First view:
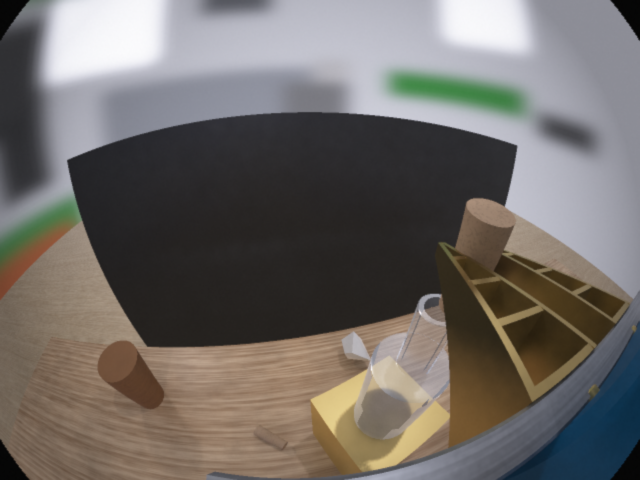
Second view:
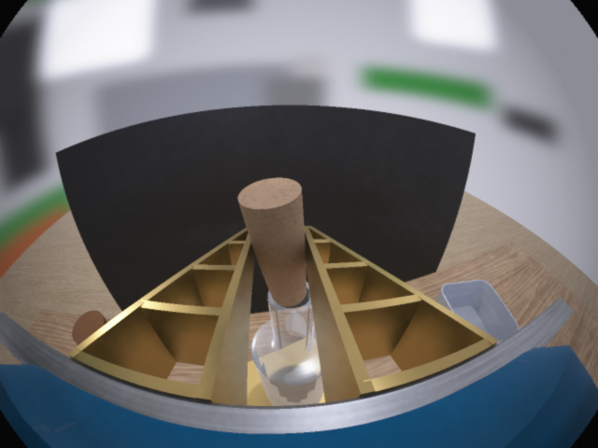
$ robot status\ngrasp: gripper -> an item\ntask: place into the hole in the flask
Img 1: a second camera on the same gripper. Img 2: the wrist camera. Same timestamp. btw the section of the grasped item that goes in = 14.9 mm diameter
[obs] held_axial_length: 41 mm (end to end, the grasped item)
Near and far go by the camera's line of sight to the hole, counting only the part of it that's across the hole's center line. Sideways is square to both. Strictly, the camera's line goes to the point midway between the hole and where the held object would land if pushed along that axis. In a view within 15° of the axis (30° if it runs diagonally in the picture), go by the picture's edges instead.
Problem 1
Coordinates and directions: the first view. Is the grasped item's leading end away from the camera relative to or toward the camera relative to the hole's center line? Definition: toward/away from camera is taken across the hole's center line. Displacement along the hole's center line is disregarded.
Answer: Toward
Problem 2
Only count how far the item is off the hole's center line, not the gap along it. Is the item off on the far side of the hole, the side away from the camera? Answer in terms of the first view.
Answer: No
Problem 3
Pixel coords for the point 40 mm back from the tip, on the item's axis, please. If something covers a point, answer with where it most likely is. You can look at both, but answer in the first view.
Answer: (490, 214)
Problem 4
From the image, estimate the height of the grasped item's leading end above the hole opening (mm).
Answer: 10.1 mm
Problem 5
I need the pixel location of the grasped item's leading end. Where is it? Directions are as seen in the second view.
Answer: (288, 292)
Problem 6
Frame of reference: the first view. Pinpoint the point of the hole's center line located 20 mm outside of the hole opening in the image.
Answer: (455, 271)
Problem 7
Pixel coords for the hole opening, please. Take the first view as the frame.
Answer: (440, 308)
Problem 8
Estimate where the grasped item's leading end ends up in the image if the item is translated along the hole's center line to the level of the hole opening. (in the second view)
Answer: (289, 309)
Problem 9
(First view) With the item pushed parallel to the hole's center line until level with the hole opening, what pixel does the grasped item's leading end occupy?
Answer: (445, 322)
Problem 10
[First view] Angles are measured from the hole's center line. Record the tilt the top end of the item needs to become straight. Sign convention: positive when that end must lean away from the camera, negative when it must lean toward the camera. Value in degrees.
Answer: 10°
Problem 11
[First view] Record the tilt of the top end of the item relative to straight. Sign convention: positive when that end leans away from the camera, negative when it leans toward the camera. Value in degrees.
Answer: -10°
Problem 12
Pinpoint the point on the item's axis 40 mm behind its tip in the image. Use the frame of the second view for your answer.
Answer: (269, 194)
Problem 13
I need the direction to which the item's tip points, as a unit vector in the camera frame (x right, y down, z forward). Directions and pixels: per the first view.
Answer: [0.09, 0.80, 0.60]
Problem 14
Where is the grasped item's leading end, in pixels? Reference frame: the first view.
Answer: (454, 304)
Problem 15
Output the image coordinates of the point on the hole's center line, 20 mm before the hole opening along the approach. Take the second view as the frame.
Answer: (291, 257)
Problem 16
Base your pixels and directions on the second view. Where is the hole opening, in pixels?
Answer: (292, 294)
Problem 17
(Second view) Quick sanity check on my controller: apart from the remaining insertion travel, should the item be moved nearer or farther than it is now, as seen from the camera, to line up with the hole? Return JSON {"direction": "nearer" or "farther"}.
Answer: {"direction": "farther"}
